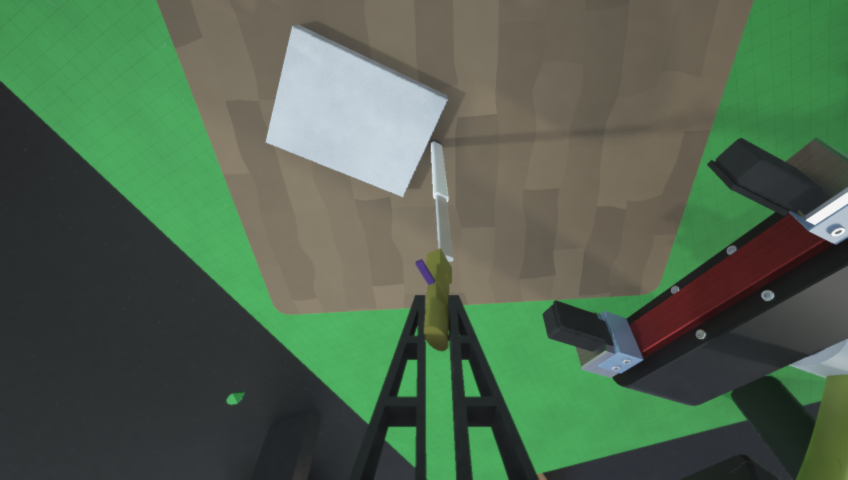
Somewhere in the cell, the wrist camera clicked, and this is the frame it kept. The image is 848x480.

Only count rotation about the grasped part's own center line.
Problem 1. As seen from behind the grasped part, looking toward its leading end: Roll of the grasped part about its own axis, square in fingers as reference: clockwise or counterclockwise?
counterclockwise
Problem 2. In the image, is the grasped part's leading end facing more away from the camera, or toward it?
away
